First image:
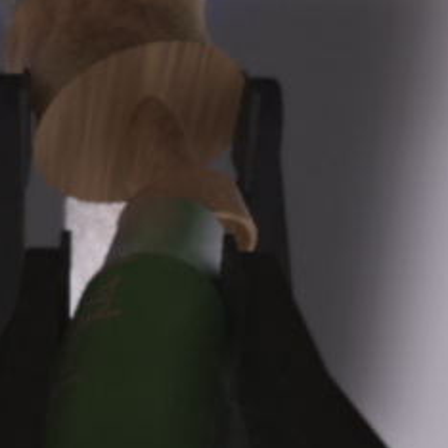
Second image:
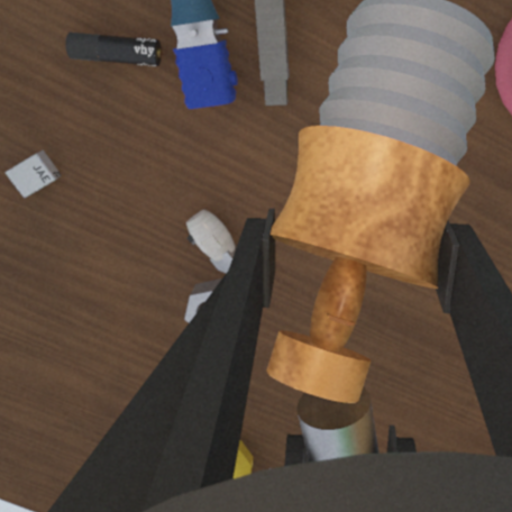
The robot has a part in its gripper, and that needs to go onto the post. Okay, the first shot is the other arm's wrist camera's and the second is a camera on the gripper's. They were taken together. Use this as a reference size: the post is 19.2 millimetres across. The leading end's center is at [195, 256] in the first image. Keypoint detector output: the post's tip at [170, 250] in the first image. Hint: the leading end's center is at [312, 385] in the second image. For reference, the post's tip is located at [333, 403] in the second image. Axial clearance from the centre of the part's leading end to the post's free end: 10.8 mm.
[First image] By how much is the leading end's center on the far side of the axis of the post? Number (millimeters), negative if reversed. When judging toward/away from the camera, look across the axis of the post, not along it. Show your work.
The first image: leading end at [195, 256], post at [170, 250]
The second image: leading end at [312, 385], post at [333, 403]
Let g be the gap along the axis, d the offset away from the first image's camera, and s the offset to the right in the first image
s ≈ 4.4 mm
In the first image it looks 0.1 mm out along the axis: 0.4 g - 0.91 d + 0.03 s = 0.1
In the second image it looks 5.0 mm out along the axis: 0.76 g - 0.65 d - 0.02 s = 5.0
Solving: g = 10.8 mm, d = 4.8 mm
So: 4.8

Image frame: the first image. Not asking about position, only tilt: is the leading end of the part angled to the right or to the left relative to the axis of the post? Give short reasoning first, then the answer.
Leading end at [195, 256]
50 mm back along its center line: [115, 65]
If it were straight, that would be at [214, 166]
The difference has a component of 114.9 px to the left
At about 4.68 px/mm, that's 114.9 / 4.68 = 24.6 mm
Its rear end leans asin(24.6 / 50) = 29° that way, so its leading end points to the right
So: Right

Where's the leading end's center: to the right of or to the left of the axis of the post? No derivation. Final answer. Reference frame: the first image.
Right

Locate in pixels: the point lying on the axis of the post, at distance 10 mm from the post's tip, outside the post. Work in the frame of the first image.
[176, 227]

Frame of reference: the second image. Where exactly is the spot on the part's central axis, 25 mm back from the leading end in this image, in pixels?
[343, 287]

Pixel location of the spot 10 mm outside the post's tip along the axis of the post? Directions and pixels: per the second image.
[327, 372]

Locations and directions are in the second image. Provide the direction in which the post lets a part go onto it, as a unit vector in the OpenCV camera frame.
[0.17, 0.88, 0.43]

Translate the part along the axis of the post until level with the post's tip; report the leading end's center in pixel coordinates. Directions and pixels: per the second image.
[319, 419]

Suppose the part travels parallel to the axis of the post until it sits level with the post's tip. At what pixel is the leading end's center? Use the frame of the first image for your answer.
[190, 281]

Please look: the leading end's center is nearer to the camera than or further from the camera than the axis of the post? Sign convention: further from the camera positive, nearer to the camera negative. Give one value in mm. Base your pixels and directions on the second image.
-4.8

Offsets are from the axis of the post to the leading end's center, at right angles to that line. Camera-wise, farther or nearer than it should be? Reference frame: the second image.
Nearer
